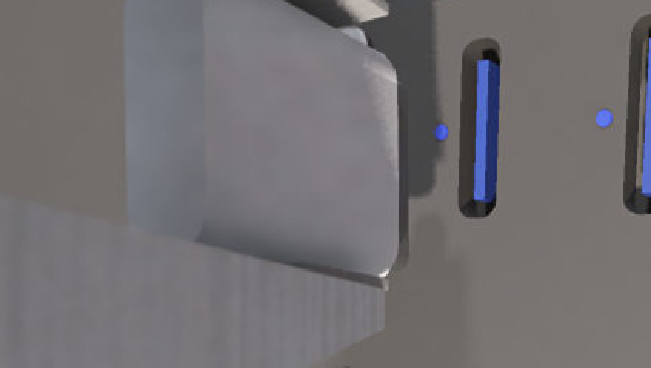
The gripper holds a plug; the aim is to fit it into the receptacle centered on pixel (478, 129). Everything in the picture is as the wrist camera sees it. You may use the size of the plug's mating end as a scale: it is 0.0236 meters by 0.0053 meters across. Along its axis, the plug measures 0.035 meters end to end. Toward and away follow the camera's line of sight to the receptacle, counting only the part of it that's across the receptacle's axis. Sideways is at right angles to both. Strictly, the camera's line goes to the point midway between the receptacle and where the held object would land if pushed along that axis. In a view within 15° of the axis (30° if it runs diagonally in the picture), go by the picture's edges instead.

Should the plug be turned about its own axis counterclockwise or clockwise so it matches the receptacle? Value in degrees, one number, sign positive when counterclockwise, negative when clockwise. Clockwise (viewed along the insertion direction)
-4
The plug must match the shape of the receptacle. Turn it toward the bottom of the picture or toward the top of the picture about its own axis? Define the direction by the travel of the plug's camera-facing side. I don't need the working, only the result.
down
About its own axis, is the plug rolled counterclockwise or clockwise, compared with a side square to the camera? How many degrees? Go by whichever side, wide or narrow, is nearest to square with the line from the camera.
21 degrees counterclockwise
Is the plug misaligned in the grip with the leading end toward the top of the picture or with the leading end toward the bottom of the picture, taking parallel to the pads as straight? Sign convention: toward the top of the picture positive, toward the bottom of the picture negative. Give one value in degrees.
+1
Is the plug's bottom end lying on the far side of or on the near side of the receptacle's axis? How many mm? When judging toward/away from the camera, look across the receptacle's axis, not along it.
1.7 mm to the far side
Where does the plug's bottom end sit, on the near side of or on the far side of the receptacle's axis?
far side
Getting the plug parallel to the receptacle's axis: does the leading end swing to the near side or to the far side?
far side
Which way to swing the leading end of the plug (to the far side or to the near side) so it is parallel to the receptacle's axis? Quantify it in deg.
3 degrees to the far side
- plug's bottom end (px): (391, 178)
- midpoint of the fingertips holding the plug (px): (335, 155)
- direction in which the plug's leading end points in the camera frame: [0.53, -0.02, 0.85]
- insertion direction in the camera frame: [0.50, -0.08, 0.87]
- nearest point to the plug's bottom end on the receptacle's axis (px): (425, 106)
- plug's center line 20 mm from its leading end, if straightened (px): (290, 154)
